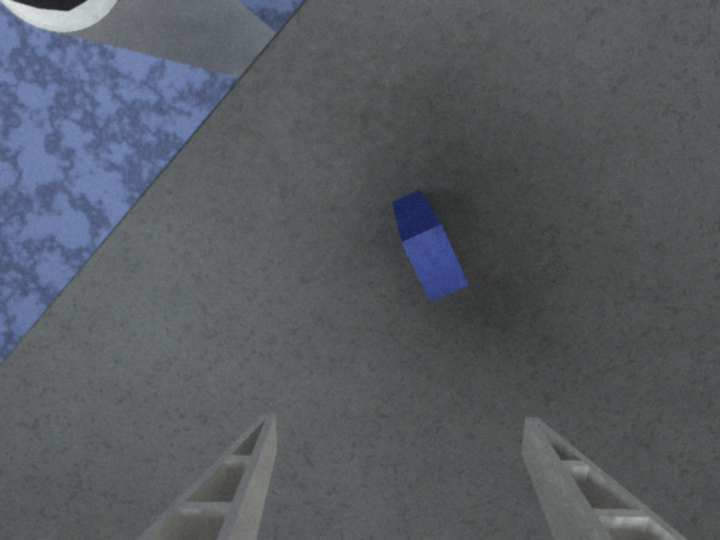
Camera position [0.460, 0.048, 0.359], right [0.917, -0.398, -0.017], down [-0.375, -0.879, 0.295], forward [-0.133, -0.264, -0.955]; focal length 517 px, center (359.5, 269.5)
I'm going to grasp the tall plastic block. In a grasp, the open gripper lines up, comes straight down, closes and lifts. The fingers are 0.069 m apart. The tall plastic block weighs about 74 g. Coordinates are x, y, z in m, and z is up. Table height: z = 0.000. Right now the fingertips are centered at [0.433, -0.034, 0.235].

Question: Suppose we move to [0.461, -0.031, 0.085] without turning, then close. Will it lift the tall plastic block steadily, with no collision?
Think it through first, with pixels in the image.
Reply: Open fingertips: [366, 248] and [492, 249]
Their height above the table: 0.085 m
Way in: clear.
The fingers overlap it by 0.029 m from their tips.
Width at the pads: 0.031 m
Once gripped, the pads press on it head-on.
Weight: about 74 g
Center of mass: [423, 236], 0.000 m horizontally from the middle of where it's gripped
The pads can hold that.
Answer: Yes

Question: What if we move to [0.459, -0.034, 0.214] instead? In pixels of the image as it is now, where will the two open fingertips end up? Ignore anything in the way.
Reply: [360, 365] and [583, 368]

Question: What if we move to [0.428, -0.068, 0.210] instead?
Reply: [319, 473] and [520, 476]

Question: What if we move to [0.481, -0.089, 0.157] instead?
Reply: [458, 389] and [616, 391]

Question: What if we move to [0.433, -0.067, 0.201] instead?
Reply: [332, 447] and [525, 450]

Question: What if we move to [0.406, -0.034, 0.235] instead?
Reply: [190, 463] and [430, 467]

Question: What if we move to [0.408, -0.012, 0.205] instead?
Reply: [192, 349] and [401, 351]

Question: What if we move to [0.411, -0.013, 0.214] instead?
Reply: [193, 361] and [414, 364]
